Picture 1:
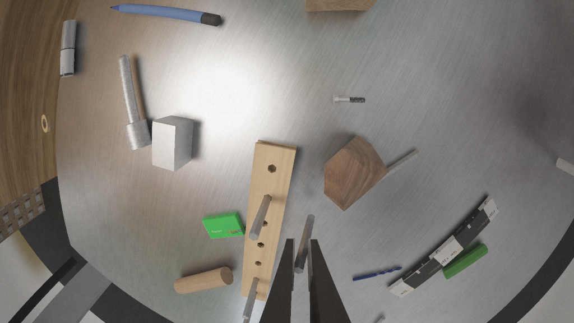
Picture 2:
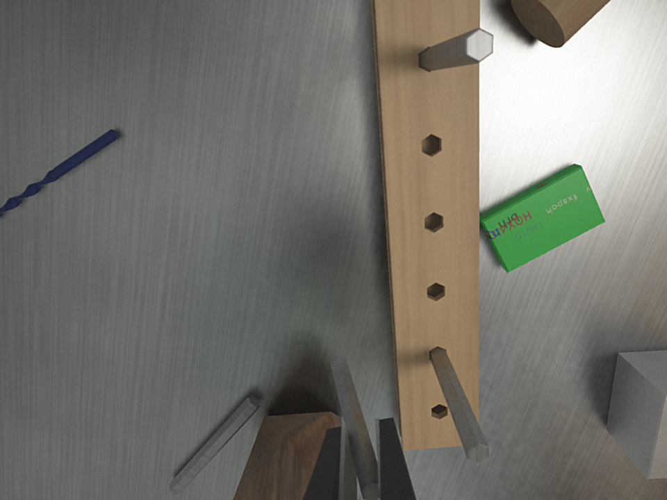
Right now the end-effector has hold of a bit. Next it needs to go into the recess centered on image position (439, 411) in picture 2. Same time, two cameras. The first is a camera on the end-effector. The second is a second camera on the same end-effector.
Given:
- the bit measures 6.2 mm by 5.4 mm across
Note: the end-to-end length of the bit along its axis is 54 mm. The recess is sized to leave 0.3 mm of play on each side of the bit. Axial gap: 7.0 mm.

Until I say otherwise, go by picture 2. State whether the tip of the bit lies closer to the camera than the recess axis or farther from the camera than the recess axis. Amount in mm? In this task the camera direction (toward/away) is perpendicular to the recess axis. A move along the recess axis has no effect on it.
32.4 mm closer
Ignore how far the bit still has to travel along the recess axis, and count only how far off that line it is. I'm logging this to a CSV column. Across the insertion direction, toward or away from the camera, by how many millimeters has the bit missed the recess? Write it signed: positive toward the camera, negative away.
32.4
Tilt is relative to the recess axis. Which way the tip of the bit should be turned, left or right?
It should be turned to the right.
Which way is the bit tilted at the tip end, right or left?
Left
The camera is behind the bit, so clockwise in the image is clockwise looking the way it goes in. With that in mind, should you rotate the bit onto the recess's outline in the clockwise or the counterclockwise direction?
Rotate it in the clockwise direction.
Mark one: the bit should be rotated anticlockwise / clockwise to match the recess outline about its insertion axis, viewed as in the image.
clockwise
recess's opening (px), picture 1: x=272, y=168
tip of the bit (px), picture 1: x=311, y=217
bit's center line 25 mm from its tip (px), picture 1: x=306, y=238
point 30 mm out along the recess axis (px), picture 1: x=263, y=187
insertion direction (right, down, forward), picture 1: [0.10, -0.33, 0.94]
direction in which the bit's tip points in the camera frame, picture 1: [0.22, -0.31, 0.93]
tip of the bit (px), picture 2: x=338, y=362
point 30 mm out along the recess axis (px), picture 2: x=461, y=476
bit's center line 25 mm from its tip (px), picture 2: x=351, y=409
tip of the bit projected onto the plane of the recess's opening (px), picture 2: x=338, y=351
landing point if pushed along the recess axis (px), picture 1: x=311, y=212
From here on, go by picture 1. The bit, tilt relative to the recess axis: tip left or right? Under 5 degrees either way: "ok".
right
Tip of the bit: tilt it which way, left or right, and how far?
7° to the left
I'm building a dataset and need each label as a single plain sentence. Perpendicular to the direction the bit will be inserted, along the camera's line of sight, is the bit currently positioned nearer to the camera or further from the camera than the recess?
It is positioned further from the camera.
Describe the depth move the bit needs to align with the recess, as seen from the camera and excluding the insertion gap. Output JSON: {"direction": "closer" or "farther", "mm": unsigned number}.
{"direction": "closer", "mm": 29.7}
